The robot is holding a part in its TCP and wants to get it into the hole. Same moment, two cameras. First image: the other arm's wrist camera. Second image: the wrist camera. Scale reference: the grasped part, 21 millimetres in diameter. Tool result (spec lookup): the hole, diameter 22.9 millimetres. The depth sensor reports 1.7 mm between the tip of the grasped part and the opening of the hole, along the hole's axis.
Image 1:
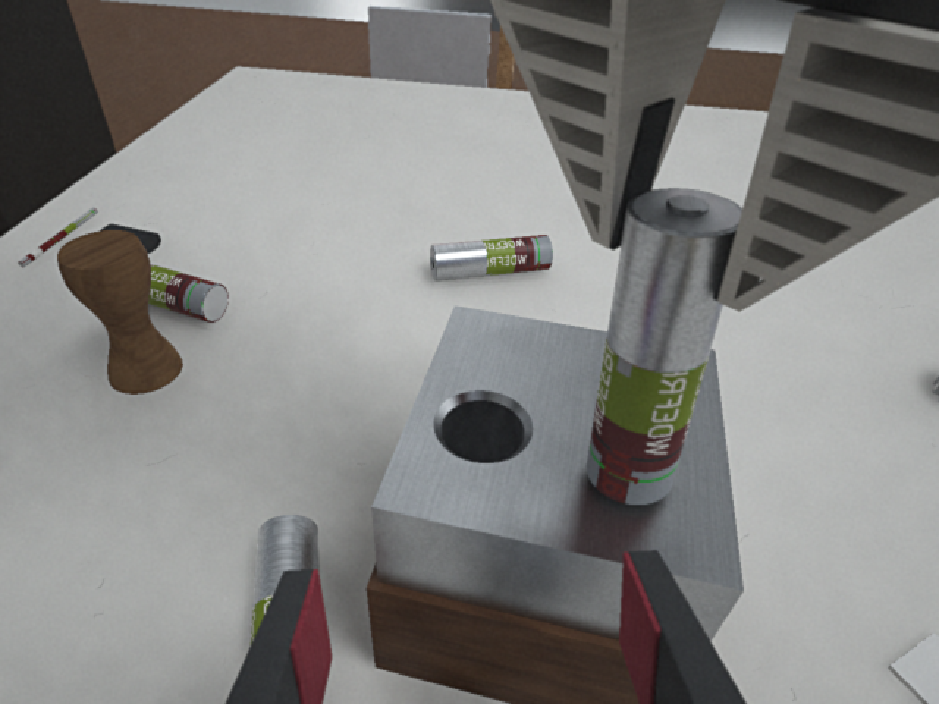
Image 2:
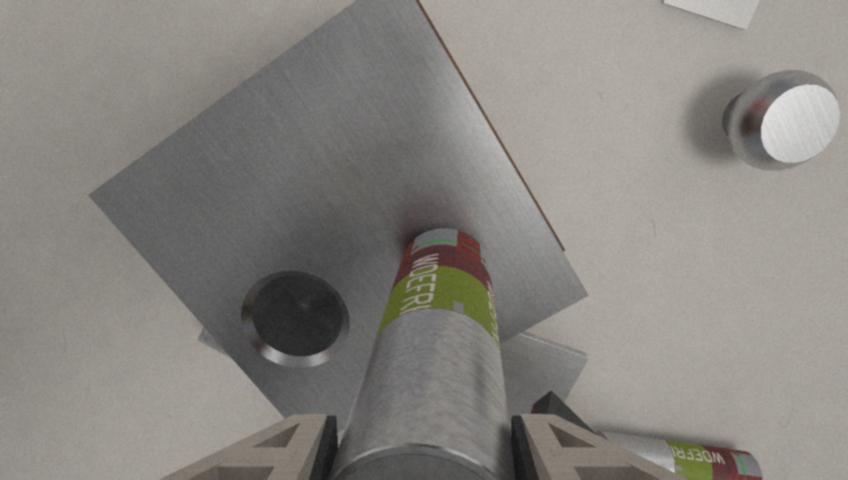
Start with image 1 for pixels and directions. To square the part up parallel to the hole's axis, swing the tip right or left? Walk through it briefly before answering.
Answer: Tip at (628,472)
50 mm back along its center line: (666,302)
If it were straight, that would be at (683,310)
The difference has a component of 17.5 px left
At about 5.23 px/mm, that's 17.5 / 5.23 = 3.3 mm
Its tail end leans asin(3.3 / 50) = 4° that way, so its tip points right
Answer: Left
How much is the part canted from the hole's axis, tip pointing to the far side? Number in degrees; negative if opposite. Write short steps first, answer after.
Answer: If it were straight, the part would be seen about 42° from end-on
It's seen about 44° from end-on
Its tail end leans 44 - 42 = 2° to the far side, so its tip points to the near side
Answer: -2
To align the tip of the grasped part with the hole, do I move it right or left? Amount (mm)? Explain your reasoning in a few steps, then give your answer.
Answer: Tip at (628,472), hole at (483,424)
Gap along the axis ≈ 1.7 mm
Pushed straight in, it lands at (627,476)
Its miss has a component of 151.5 px right
Scale that way ≈ 3.9 px/mm
Offset = 151.5 / 3.9 = 38.8 mm
Answer: 38.8 mm left
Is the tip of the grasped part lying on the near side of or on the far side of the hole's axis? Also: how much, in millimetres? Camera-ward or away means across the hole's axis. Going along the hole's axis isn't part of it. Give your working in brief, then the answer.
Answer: Image 1: tip at (628,472), hole at (483,424)
Image 2: tip at (445,270), hole at (295,320)
Let g be the gap along the axis, d the offset away from image 1's camera, and s the offset to the right in image 1
s ≈ 38.8 mm
In image 1 it looks -8.2 mm out along the axis: 0.69 g + 0.72 d - 0.12 s = -8.2
In image 2 it looks -24.7 mm out along the axis: 0.52 g - 0.44 d - 0.73 s = -24.7
Solving: g = 1.5 mm, d = -6.4 mm
Answer: 6.4 mm to the near side
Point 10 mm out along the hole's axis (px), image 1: (485,398)
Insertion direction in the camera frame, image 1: [-0.04, 0.76, 0.65]
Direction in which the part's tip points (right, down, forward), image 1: [0.02, 0.79, 0.61]
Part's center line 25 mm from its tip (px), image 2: (439,321)
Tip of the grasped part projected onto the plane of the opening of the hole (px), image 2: (444,267)
